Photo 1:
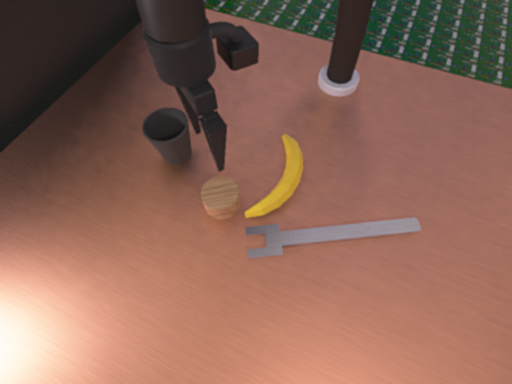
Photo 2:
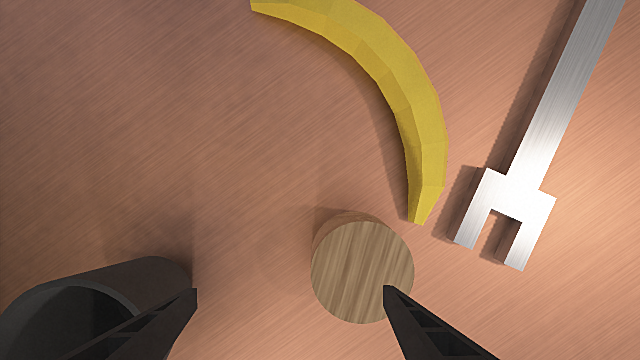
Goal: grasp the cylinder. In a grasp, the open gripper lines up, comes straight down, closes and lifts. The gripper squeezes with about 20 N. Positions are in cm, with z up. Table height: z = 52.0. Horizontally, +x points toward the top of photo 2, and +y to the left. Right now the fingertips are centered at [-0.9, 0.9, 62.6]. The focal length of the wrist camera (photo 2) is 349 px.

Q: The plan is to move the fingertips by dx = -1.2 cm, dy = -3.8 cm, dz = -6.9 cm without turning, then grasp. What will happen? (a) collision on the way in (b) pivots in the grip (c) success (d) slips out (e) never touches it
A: c

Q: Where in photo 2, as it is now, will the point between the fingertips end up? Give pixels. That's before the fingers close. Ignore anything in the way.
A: [359, 271]
